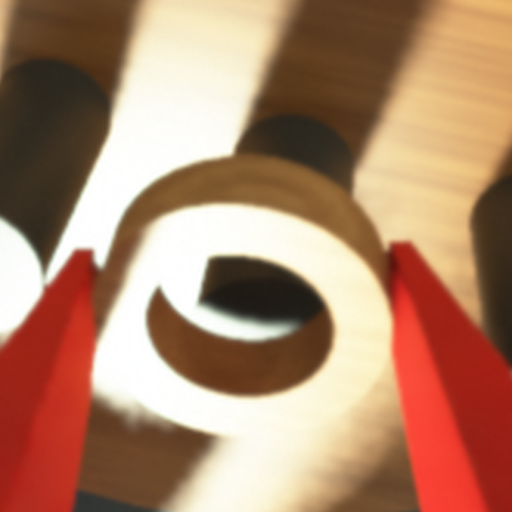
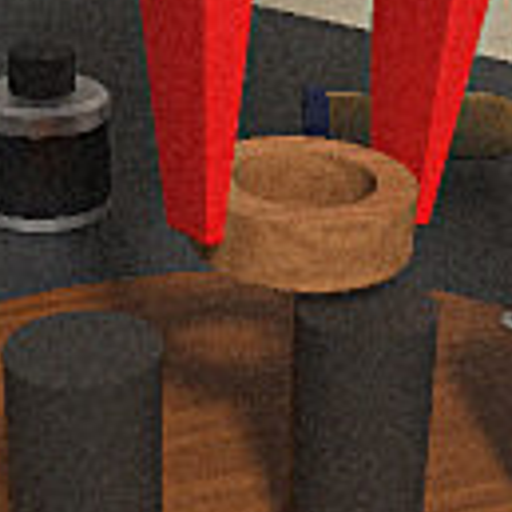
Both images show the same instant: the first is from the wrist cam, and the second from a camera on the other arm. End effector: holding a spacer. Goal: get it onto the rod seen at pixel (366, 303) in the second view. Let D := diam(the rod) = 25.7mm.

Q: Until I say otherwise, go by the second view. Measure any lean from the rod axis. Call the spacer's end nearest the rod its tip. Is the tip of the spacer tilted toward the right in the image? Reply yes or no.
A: no
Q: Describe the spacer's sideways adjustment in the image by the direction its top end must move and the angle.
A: Left, 2°
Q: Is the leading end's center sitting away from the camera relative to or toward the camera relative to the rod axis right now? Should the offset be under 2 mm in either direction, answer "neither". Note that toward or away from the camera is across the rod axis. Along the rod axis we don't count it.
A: away
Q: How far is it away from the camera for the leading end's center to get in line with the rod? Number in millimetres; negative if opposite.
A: -13.6
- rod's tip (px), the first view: (267, 341)
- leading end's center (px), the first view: (247, 269)
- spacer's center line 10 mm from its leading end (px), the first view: (240, 316)
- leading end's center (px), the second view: (300, 240)
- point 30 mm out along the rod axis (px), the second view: (375, 143)
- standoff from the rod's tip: 5.4 mm
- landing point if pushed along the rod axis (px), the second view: (299, 266)
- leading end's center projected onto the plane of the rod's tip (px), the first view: (251, 247)
